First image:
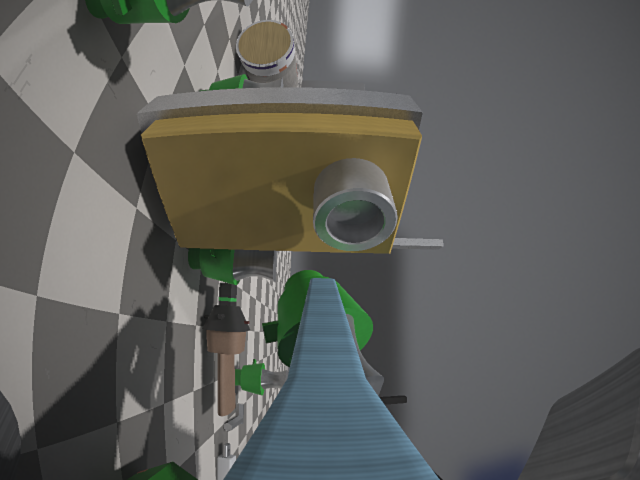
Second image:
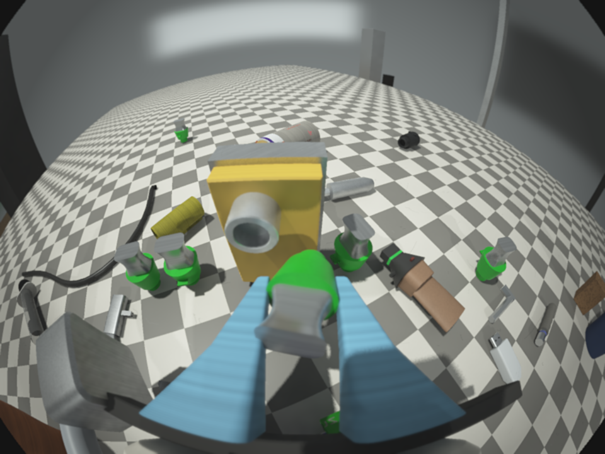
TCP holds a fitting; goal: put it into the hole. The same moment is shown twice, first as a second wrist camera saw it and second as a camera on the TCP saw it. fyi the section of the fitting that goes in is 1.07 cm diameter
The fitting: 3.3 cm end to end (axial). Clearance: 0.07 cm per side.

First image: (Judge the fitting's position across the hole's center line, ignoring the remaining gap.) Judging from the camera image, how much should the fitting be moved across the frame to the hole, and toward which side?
12.1 mm toward the right

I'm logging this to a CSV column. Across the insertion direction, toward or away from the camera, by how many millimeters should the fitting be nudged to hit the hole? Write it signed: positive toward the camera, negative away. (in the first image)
18.9

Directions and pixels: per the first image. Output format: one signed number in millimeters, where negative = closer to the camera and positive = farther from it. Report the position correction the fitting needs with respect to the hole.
-18.9

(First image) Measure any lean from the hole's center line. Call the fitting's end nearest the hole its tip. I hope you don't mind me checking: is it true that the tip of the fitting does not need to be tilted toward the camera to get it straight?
No

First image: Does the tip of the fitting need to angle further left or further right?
Further right

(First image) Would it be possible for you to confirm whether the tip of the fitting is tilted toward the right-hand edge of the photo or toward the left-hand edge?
It is tilted toward the left-hand edge.

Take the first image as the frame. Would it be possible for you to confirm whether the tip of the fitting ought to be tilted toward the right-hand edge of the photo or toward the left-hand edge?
It ought to be tilted toward the right-hand edge.
